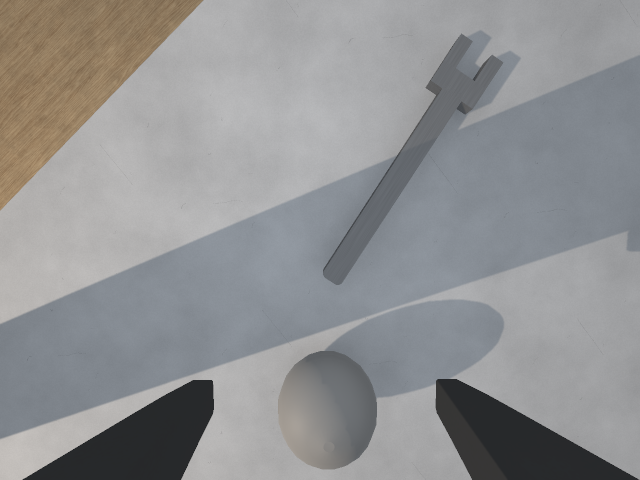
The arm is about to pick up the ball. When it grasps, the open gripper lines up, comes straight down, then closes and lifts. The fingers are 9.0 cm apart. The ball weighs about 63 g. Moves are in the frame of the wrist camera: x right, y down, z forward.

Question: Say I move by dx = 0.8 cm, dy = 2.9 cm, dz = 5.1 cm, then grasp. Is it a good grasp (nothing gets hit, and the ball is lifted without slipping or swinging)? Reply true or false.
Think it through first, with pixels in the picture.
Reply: Open fingertips: (261, 392) and (409, 391)
Their height above the table: 2.7 cm
Way in: clear.
The fingers overlap it by 3.1 cm from their tips.
Width at the pads: 5.8 cm
Once gripped, the pads press on it head-on.
Weight: about 63 g
Center of mass: (327, 404), 0.6 cm horizontally from the middle of where it's gripped
The pads can hold that.
Answer: true

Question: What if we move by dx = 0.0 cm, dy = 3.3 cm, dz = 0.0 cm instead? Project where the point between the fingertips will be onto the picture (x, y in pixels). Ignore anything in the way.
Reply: (324, 476)

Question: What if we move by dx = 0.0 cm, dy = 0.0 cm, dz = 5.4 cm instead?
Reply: (323, 341)

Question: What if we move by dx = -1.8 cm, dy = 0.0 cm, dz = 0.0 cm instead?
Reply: (280, 394)

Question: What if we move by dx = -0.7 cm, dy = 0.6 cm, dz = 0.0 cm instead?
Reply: (308, 409)
